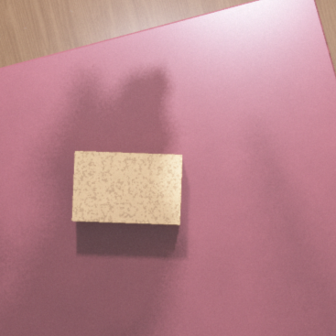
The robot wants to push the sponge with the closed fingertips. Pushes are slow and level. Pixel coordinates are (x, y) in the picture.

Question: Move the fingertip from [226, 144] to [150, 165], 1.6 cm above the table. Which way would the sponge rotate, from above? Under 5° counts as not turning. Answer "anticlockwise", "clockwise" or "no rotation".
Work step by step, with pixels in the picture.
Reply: In the picture, it goes mostly left.
The center of mass is at [128, 188].
The push's line passes above the center of mass.
Pushing left, above the center of mass, turns it counterclockwise.
Answer: anticlockwise
